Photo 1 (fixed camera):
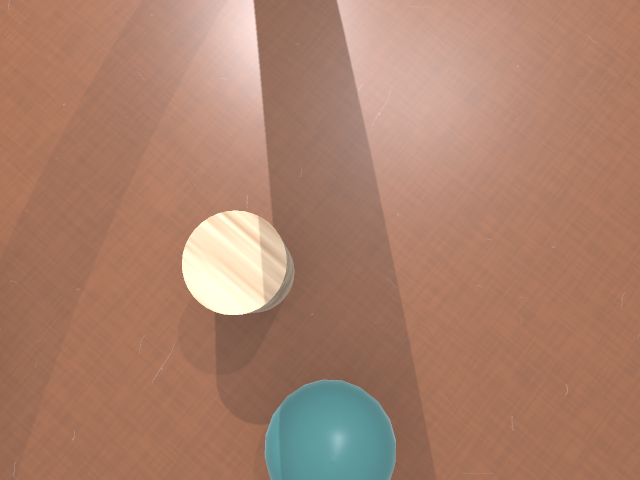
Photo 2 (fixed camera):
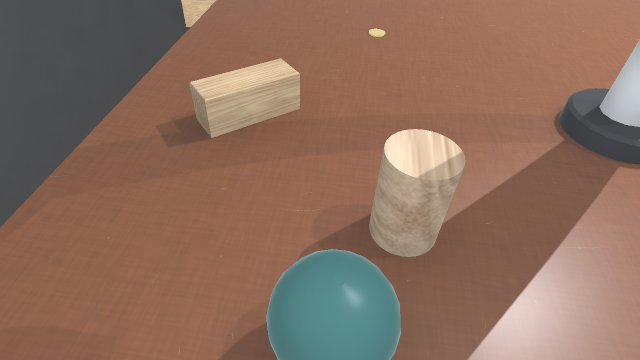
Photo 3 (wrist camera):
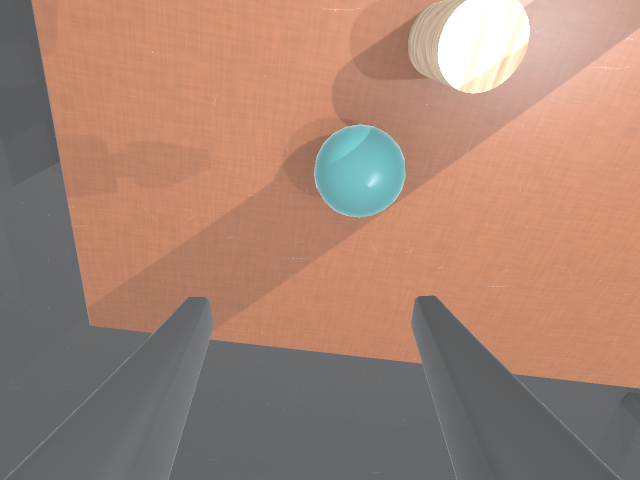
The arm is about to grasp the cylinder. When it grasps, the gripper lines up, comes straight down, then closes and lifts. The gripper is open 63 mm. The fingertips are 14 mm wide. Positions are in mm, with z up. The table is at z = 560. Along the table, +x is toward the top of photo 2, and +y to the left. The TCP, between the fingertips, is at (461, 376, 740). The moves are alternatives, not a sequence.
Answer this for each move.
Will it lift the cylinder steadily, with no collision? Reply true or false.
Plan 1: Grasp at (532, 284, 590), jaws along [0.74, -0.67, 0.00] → true
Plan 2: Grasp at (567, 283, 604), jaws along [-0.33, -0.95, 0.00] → false
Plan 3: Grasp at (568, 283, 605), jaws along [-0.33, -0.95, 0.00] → false
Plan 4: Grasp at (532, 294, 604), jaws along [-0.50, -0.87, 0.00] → true
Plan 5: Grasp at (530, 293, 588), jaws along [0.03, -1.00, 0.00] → true
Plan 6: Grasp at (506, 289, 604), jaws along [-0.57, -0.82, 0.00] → false
